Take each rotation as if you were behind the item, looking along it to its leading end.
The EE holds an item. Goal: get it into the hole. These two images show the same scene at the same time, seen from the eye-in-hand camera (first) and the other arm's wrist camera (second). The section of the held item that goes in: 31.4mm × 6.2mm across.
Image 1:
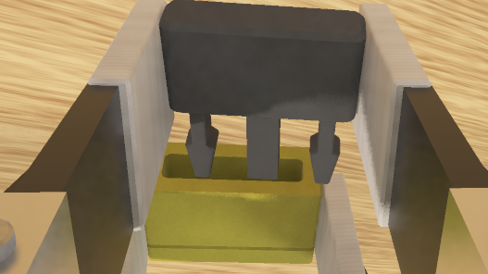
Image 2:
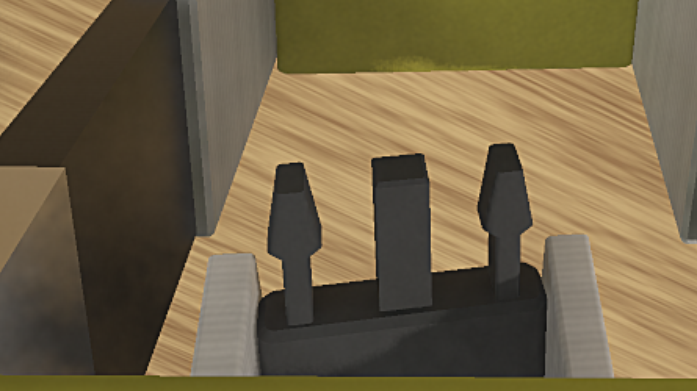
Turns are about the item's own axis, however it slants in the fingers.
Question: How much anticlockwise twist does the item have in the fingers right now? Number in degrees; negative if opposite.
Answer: -5
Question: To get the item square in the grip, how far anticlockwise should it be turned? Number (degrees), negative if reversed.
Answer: +5
